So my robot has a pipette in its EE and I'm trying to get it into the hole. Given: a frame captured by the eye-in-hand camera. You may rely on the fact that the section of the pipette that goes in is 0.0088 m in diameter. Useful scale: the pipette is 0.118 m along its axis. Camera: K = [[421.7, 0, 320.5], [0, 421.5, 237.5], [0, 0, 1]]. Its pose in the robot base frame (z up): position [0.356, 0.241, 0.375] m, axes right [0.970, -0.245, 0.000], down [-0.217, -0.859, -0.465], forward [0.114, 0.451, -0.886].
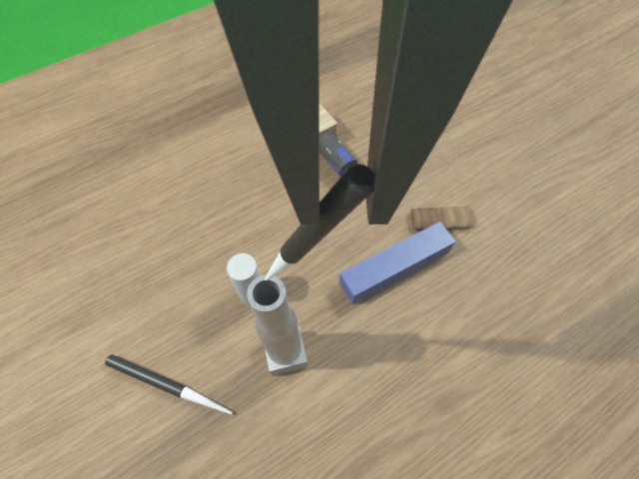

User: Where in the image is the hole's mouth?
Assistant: [266, 292]
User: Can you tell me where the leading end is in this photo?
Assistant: [266, 279]
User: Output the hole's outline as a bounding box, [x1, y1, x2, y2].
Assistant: [252, 279, 280, 305]
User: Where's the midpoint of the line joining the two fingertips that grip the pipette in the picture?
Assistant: [343, 207]
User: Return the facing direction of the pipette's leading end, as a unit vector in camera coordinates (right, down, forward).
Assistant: [-0.35, 0.34, 0.87]
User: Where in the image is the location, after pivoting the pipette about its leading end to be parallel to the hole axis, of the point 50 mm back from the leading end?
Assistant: [253, 235]
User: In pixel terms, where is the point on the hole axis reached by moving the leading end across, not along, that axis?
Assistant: [263, 285]
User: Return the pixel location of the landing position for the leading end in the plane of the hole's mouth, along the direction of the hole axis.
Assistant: [268, 286]
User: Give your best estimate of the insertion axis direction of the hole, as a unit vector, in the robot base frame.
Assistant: [0.00, 0.00, -1.00]
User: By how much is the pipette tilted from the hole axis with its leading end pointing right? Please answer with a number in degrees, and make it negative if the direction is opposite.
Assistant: -17
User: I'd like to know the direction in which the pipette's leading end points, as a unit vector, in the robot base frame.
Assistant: [-0.32, 0.19, -0.93]
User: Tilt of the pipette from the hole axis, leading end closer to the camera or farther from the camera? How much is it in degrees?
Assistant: Farther, 13°
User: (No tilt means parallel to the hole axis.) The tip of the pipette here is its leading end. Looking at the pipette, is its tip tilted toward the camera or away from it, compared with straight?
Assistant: away
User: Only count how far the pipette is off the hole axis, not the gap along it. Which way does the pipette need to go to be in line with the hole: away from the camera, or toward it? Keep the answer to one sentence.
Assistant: It needs to go toward the camera.
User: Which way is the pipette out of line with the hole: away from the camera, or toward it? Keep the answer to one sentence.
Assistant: It is out of line away from the camera.
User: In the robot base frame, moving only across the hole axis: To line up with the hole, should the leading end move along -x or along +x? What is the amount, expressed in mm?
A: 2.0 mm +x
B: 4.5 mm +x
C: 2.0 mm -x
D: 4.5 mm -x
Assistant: C
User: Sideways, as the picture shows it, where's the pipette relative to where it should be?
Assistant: Too far right
